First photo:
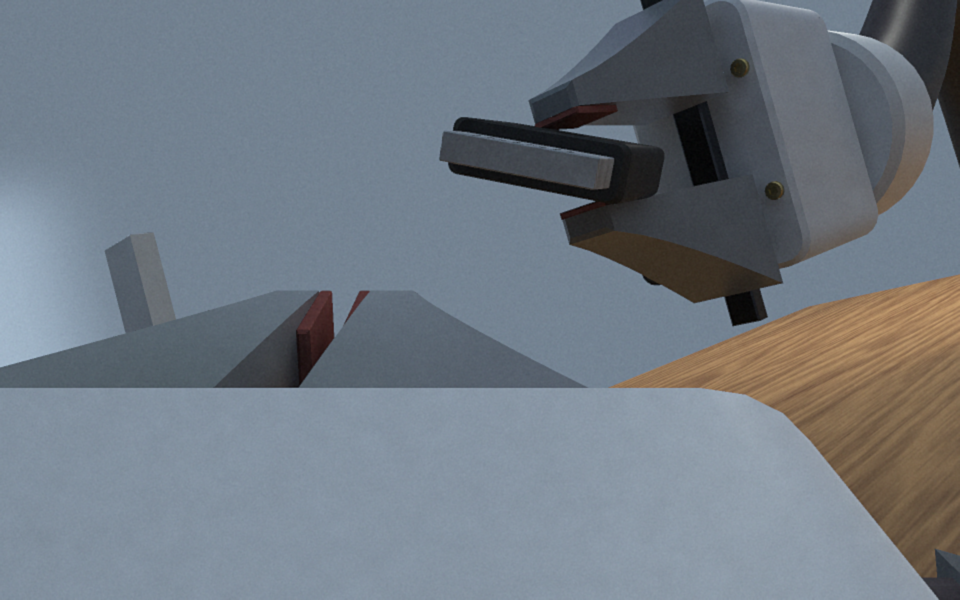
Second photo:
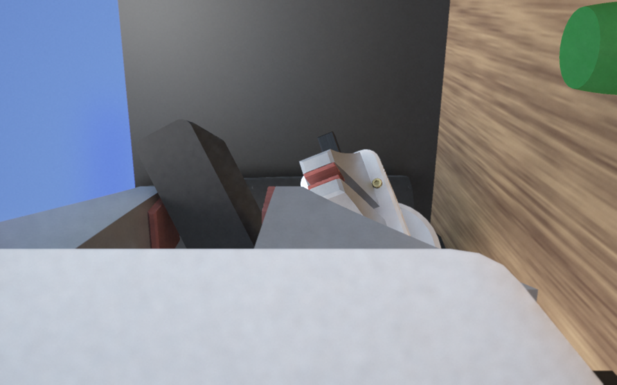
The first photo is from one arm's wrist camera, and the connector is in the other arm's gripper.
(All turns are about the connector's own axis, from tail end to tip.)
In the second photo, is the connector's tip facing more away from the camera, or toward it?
away

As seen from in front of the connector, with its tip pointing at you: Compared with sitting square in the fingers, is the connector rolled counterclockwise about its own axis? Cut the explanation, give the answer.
no

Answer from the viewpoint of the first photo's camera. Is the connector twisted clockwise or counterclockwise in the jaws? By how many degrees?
27.6° clockwise

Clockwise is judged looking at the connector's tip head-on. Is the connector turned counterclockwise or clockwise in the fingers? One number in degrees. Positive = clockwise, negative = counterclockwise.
+27.6

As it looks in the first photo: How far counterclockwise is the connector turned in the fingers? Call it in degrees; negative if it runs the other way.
-27.6
